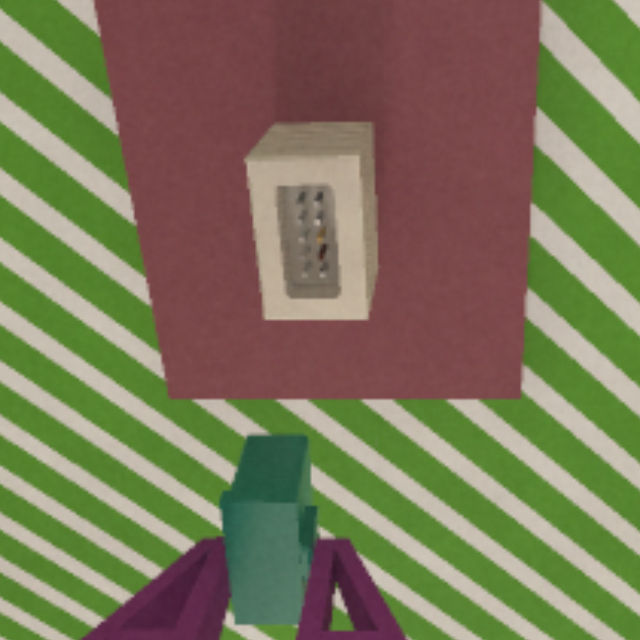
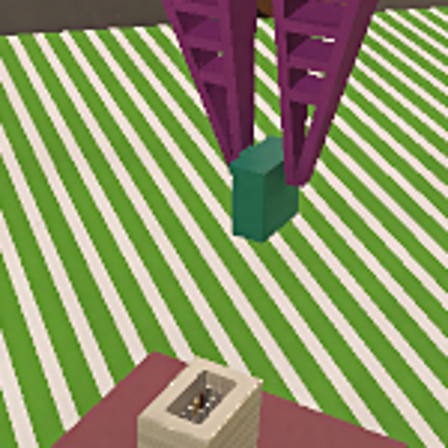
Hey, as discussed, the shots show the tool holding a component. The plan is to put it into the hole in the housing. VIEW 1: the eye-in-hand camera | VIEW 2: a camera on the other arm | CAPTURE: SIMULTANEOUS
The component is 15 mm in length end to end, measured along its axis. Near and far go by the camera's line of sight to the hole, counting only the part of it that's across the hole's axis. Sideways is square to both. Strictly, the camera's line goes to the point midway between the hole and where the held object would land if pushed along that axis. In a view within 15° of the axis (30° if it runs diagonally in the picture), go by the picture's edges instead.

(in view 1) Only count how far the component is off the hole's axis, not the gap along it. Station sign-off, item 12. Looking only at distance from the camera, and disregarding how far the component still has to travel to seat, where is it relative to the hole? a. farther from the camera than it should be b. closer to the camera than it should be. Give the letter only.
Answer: a

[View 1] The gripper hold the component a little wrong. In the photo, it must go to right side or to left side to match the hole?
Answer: Left side

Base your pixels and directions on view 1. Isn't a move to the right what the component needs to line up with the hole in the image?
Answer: No

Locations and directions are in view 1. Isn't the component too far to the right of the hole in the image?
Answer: Yes
